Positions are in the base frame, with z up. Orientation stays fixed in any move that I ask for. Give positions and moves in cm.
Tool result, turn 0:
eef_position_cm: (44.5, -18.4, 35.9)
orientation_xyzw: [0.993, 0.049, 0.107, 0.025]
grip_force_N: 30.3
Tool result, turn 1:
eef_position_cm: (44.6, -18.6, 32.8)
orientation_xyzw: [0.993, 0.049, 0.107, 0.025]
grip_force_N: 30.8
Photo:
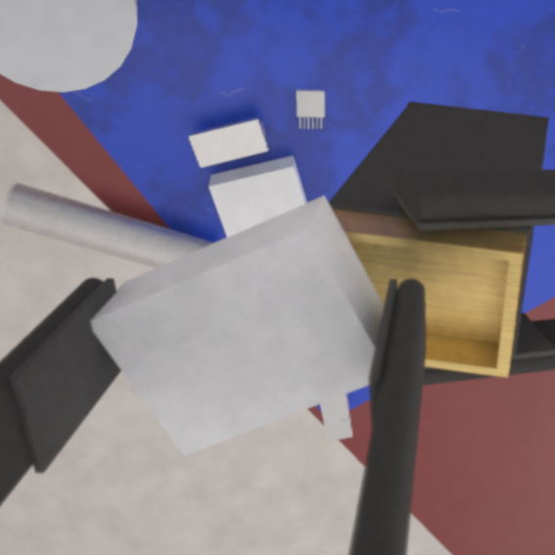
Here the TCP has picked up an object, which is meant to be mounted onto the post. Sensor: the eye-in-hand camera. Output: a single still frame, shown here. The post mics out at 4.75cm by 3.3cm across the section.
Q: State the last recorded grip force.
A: 30.8 N
